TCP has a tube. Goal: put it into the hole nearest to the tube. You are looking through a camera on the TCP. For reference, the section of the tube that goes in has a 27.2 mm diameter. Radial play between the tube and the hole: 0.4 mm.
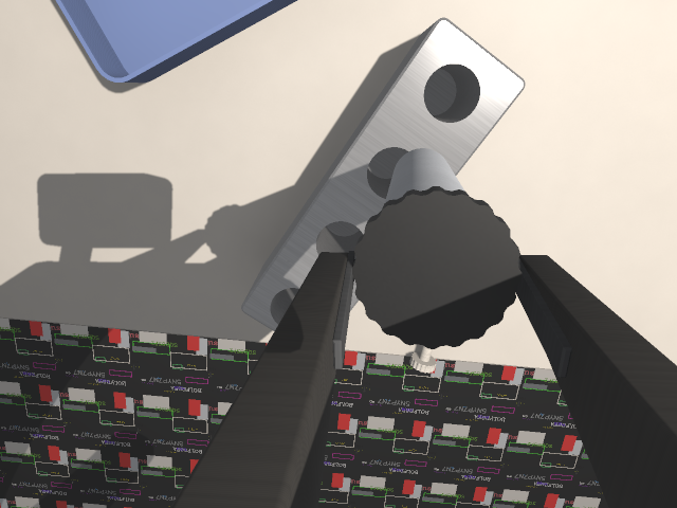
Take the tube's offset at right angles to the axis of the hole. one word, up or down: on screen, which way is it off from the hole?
up

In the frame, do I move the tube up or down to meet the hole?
down

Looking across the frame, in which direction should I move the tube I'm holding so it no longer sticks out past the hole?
To the left.

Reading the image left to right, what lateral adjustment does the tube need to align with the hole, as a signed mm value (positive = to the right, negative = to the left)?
-11.8 mm

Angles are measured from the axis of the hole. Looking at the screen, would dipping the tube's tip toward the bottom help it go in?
No

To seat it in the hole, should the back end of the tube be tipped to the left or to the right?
right

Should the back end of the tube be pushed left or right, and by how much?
Right, 6°

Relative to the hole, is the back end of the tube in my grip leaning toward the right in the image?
No
